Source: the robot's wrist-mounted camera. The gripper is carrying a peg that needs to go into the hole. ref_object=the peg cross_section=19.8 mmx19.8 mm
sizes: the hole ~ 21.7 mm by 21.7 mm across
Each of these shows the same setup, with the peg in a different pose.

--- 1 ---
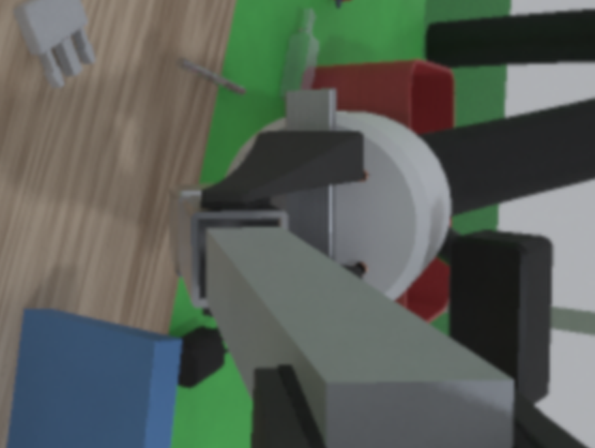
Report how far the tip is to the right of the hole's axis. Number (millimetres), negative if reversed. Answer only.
0.0
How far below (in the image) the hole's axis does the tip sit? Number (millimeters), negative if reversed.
0.0
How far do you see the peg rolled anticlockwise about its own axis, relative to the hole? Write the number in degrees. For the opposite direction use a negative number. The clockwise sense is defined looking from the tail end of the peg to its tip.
0

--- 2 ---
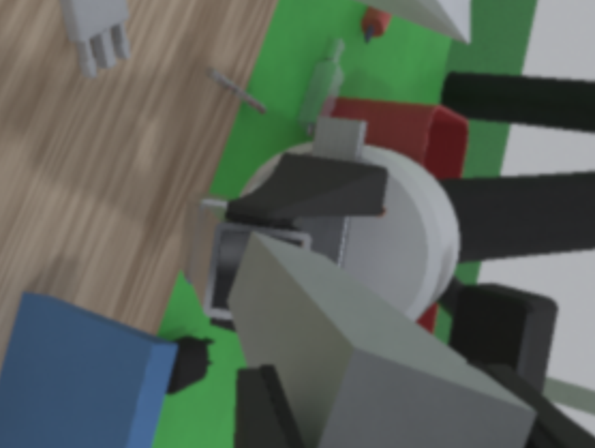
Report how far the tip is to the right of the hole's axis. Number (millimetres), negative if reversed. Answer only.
3.3
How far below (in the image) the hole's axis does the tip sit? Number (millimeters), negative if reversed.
-0.8
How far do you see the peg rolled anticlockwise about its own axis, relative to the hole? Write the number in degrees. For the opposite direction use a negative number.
-11

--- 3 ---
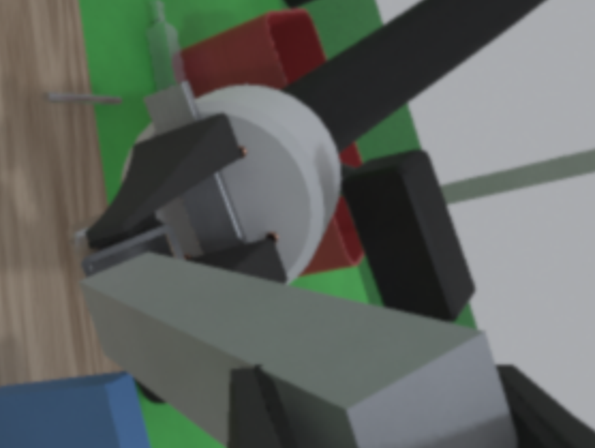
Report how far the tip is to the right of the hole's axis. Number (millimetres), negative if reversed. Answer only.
-5.5
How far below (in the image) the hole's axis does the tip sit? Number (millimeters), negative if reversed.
2.1
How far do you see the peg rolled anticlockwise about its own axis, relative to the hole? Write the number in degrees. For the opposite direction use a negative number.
-2

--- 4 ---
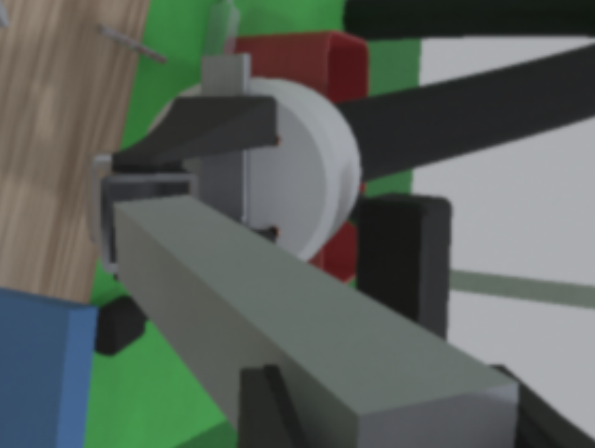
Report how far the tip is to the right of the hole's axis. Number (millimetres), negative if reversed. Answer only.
-0.4
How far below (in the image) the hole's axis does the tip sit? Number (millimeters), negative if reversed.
1.8
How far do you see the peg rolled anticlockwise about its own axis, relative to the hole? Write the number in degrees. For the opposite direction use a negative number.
3

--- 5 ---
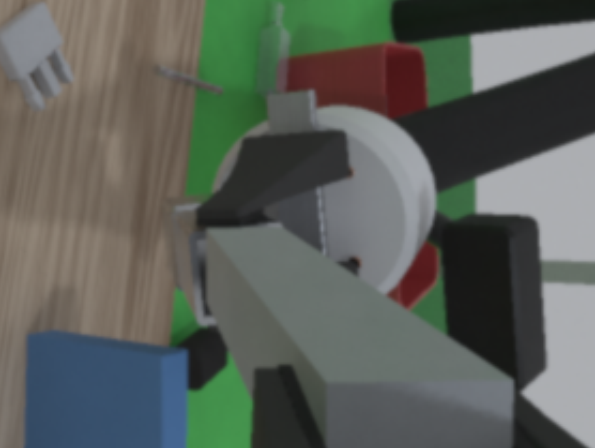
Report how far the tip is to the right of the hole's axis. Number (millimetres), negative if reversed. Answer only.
-0.9
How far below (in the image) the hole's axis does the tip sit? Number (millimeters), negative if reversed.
-4.7
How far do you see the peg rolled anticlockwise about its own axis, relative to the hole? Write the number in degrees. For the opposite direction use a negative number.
-5

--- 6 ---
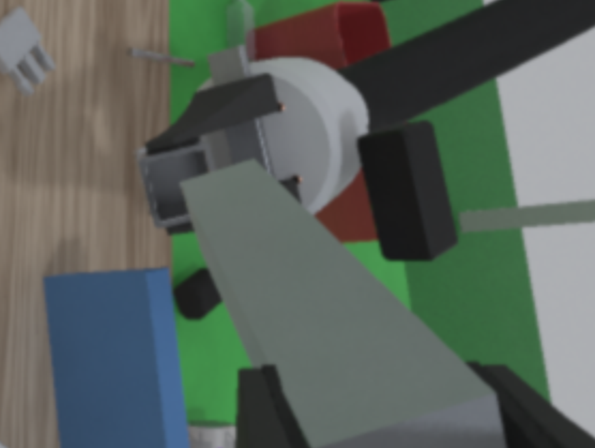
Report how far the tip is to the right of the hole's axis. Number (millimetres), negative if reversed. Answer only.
5.5
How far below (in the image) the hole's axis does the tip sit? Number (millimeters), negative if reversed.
-1.7
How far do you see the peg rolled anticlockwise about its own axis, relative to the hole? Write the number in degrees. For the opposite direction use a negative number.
4

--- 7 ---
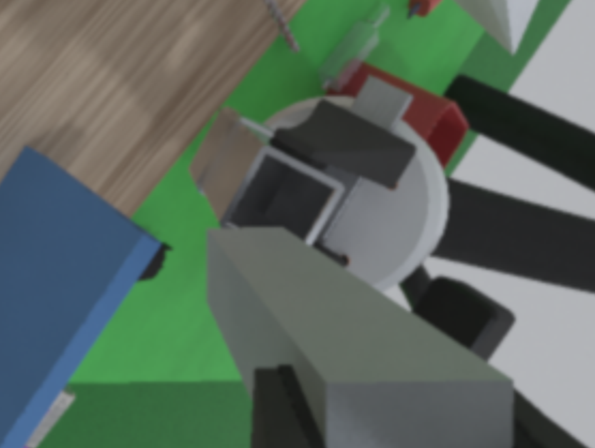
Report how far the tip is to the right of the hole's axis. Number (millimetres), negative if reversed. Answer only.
-12.3
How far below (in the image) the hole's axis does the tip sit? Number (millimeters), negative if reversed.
11.9
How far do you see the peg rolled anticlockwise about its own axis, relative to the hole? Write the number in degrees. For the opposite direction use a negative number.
28

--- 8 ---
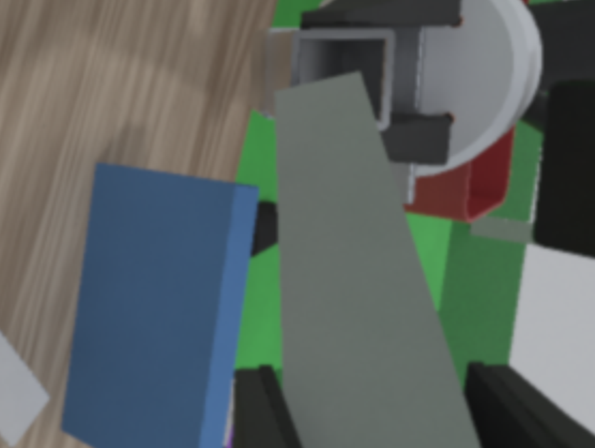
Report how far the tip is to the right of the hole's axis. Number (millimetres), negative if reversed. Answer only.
-8.0
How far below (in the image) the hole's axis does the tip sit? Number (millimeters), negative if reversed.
8.2
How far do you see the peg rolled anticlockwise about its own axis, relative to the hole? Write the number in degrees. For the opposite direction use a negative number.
17
